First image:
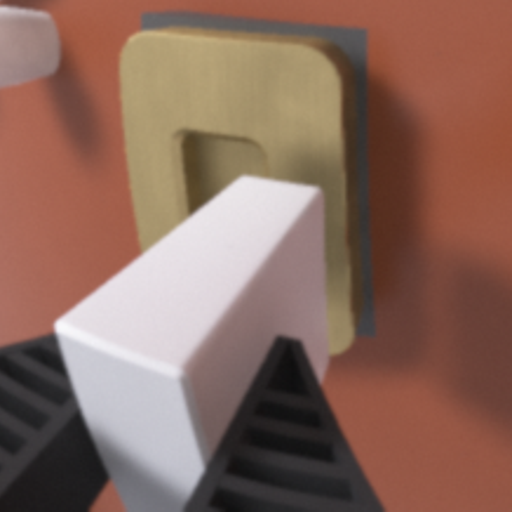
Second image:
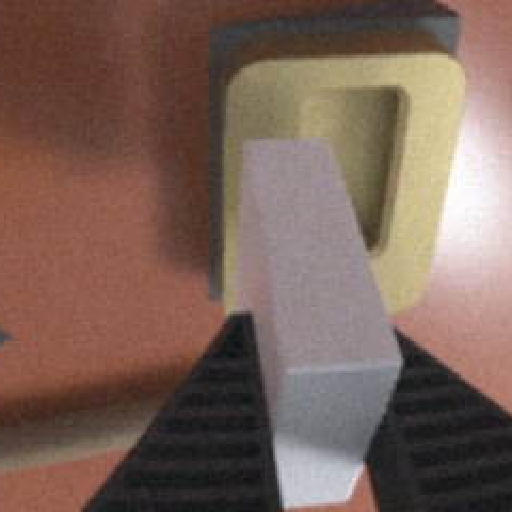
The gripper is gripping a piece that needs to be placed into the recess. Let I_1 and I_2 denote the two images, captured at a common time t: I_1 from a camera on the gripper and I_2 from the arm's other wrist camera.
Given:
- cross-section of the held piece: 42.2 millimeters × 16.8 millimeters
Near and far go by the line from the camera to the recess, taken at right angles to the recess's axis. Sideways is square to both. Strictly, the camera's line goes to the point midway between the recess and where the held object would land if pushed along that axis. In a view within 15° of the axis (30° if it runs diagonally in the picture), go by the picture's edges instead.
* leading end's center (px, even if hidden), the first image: (285, 276)
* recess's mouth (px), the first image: (225, 235)
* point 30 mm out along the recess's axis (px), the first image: (162, 303)
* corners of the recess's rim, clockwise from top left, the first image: (175, 135), (259, 147), (277, 323), (200, 306)
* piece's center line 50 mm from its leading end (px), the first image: (175, 445)
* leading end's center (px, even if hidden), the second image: (277, 219)
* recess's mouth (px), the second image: (349, 183)
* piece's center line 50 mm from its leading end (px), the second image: (315, 415)
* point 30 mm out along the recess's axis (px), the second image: (382, 269)
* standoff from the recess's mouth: 11.8 mm
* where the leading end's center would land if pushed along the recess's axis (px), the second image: (270, 187)
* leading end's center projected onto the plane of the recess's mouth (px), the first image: (301, 249)
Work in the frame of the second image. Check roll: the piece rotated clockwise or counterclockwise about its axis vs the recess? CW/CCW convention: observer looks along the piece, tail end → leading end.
clockwise
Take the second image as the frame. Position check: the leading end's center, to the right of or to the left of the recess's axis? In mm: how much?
left, 17.3 mm
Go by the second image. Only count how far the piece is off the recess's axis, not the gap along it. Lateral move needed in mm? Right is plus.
17.3 mm
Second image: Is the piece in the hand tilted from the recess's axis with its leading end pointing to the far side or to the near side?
near side
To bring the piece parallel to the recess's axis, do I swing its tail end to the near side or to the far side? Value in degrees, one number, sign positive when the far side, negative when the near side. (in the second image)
-2
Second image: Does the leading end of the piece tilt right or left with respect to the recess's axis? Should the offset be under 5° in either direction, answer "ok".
ok
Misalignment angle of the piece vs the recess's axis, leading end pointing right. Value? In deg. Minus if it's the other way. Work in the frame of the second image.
1
